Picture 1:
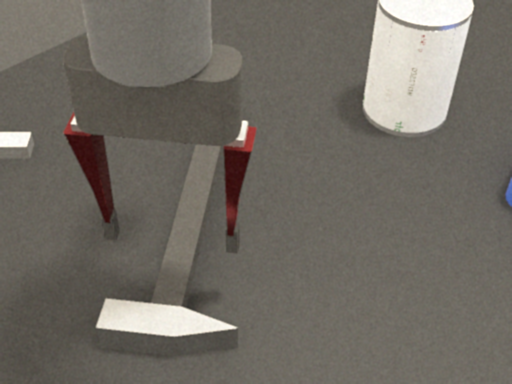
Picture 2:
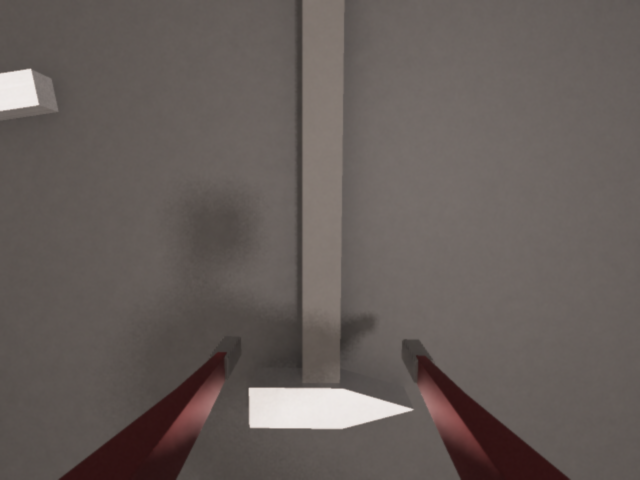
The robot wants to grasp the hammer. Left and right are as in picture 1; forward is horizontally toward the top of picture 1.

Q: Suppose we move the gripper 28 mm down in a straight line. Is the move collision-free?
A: Yes.
